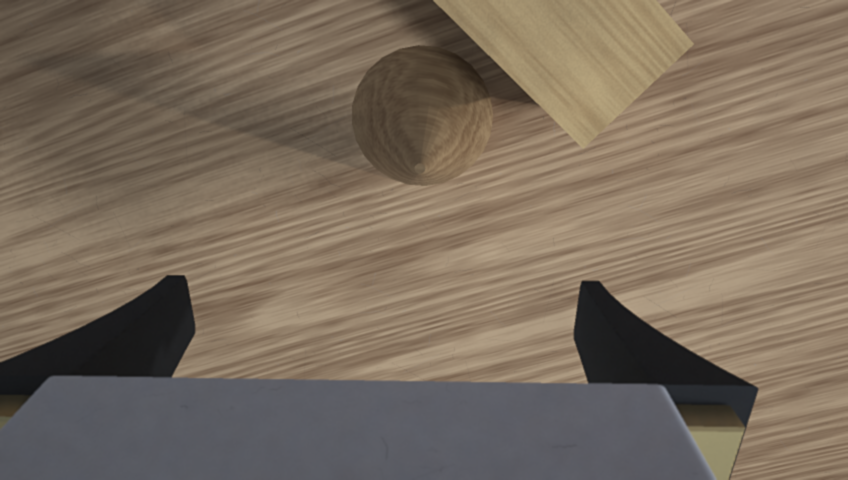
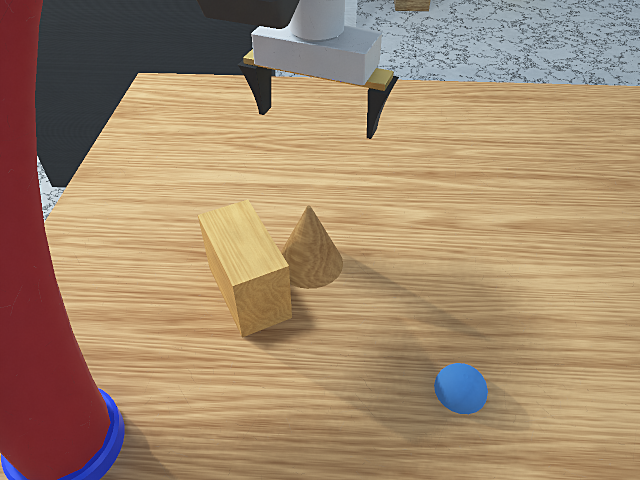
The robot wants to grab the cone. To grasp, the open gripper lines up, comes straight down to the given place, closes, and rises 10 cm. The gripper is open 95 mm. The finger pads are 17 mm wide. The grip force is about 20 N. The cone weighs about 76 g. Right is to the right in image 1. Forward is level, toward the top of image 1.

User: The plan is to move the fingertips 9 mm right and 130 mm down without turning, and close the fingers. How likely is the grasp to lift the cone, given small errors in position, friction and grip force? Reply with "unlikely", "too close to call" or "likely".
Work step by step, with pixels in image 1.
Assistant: Open fingertips: (318, 153) and (529, 156)
Their height above the table: 50 mm
Way in: clear.
The fingers overlap it by 33 mm from their tips.
Width at the pads: 31 mm
Once gripped, the pads press on it about 25° from head-on.
Weight: about 76 g
Center of mass: (421, 129), 4 mm horizontally from the middle of where it's gripped
The pads can hold that.
Answer: likely

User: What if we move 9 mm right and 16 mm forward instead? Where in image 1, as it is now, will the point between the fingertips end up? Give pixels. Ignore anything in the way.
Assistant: (420, 246)

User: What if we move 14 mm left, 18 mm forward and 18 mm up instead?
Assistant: (304, 276)

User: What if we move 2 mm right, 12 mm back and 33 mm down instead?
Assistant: (399, 281)

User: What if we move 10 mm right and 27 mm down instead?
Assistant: (425, 257)

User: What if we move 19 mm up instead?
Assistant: (377, 351)

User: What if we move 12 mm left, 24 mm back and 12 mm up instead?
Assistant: (334, 415)
